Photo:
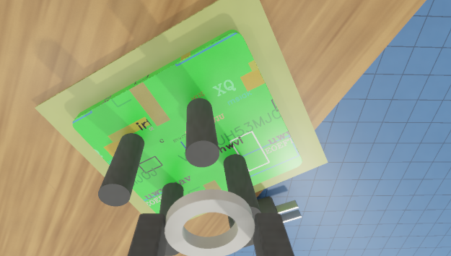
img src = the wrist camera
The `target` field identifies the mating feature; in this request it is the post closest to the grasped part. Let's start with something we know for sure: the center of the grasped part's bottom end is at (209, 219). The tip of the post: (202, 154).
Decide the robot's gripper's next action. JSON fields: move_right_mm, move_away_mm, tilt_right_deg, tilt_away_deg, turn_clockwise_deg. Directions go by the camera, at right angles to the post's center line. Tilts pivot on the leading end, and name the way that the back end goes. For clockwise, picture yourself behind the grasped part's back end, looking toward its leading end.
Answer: {"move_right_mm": -0.8, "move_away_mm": 0.8, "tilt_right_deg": 0, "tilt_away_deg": 0, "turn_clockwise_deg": 0}

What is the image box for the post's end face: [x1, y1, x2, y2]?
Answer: [185, 140, 219, 167]

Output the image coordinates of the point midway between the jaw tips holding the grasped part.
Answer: (209, 227)

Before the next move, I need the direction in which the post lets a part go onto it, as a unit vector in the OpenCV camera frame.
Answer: [-0.04, -0.42, 0.91]

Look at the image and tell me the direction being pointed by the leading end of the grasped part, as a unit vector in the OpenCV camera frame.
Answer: [-0.04, -0.42, 0.91]

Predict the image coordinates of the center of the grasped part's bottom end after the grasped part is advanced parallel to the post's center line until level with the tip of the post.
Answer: (204, 153)
